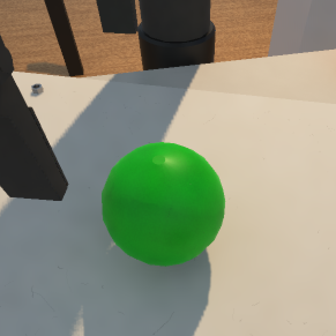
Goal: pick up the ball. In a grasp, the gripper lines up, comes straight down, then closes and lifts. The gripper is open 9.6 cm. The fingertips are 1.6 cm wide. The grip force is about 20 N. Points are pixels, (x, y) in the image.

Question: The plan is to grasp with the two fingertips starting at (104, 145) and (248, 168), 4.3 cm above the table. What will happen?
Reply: It slips out as the fingers close.
